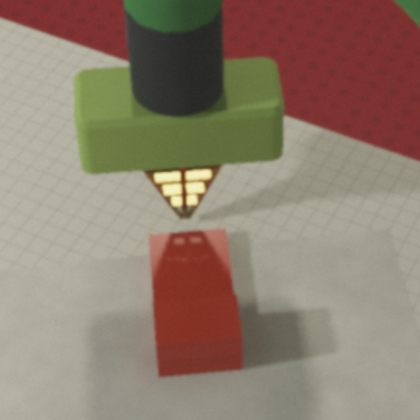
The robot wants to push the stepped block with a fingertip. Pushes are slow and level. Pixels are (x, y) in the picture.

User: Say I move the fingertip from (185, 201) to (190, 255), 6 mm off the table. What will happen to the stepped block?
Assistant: It slides along with almost no turn.
